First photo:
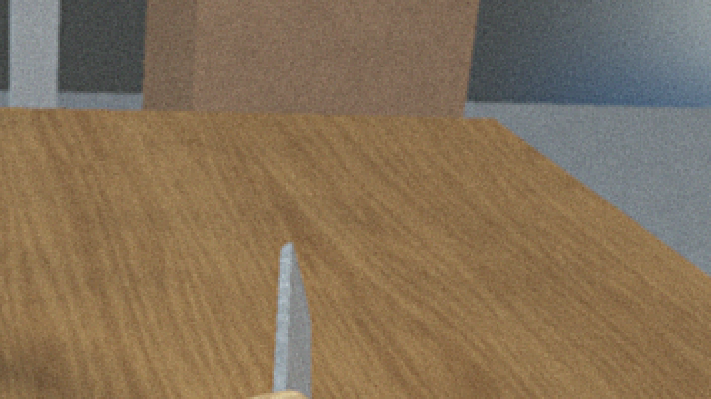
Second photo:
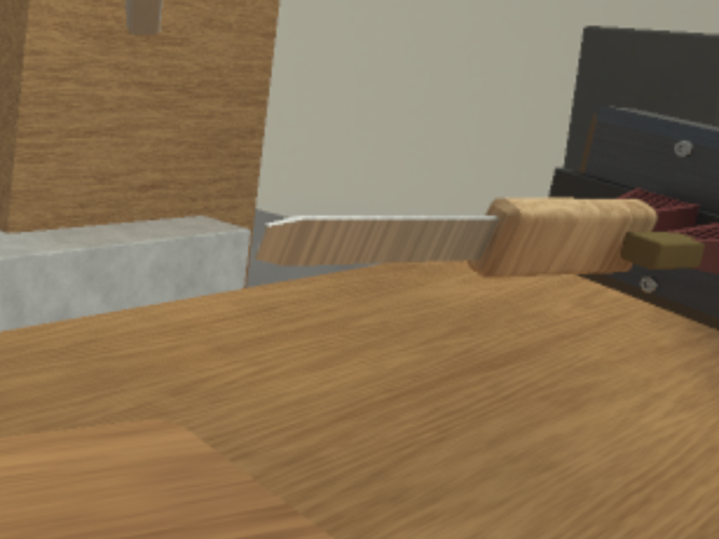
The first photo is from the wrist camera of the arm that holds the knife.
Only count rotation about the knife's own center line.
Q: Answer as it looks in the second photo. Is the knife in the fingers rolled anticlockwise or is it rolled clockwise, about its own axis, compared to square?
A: Clockwise

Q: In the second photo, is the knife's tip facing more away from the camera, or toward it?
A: Toward
